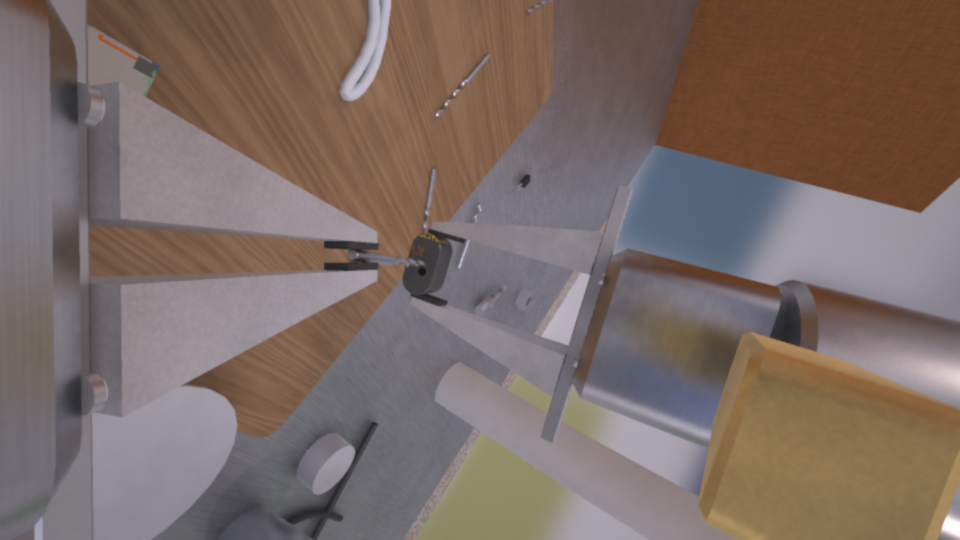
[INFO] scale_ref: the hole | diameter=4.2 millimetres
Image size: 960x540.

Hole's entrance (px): [422, 271]
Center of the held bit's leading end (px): [423, 264]
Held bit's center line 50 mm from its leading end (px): [370, 257]
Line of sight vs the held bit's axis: 21 degrees
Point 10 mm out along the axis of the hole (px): [413, 271]
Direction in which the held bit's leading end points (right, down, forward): [0.22, 0.04, 0.97]
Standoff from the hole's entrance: 1 mm
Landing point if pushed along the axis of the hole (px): [424, 264]
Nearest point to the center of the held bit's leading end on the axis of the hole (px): [421, 271]
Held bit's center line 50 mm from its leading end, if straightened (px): [366, 262]

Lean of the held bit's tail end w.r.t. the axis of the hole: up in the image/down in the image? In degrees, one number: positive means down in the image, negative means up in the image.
-2

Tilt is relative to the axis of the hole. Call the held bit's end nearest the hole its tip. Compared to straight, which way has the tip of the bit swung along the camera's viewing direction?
Away from the camera
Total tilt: 3 degrees
